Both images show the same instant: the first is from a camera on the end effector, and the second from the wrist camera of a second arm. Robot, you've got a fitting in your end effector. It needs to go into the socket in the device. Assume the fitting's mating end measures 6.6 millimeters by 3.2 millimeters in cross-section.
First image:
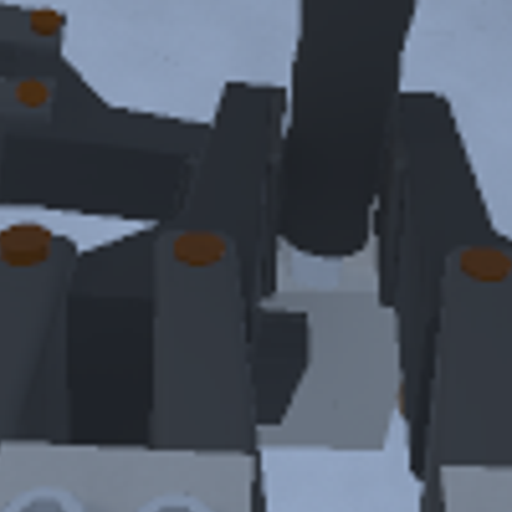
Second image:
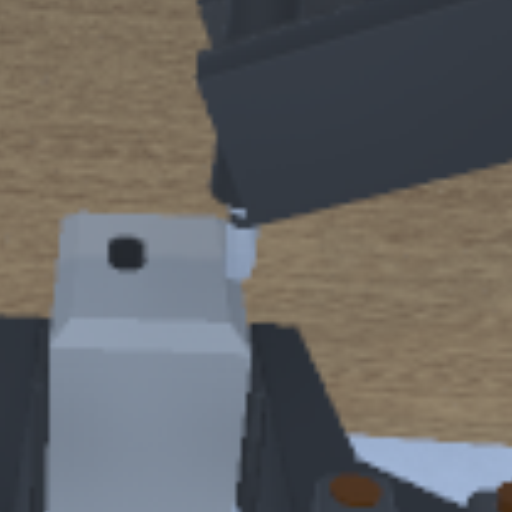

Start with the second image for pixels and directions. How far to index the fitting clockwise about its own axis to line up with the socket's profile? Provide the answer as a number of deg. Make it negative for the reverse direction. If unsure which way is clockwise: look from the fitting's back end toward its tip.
-14

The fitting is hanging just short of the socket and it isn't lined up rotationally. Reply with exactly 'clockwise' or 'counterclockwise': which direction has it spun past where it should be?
clockwise

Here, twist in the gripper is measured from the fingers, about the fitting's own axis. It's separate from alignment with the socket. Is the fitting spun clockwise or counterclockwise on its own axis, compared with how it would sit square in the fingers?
Clockwise

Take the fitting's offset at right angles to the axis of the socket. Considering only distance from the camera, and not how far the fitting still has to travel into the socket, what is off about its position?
It is too close to the camera

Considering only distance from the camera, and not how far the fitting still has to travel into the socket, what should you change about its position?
Move it farther from the camera

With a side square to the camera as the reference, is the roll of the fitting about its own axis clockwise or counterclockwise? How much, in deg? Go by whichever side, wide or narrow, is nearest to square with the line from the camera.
Unclear from this view: probably between 32° clockwise and 9° counterclockwise. I'd look again from closer, or from another side.
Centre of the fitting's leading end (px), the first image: (314, 276)
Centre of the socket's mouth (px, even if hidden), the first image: (329, 194)
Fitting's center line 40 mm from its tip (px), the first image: (346, 70)
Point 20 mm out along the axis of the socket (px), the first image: (342, 99)
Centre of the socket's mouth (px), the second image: (126, 253)
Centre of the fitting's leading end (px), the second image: (239, 266)
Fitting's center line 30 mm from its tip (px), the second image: (262, 25)
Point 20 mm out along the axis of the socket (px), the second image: (133, 100)
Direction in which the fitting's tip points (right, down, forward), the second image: [-0.03, 0.87, 0.49]
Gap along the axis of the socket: 0 mm
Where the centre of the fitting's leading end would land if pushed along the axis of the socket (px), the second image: (238, 267)
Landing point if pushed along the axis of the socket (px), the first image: (314, 277)

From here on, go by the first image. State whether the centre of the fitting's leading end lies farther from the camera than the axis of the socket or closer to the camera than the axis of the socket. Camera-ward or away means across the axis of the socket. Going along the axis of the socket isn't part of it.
Closer
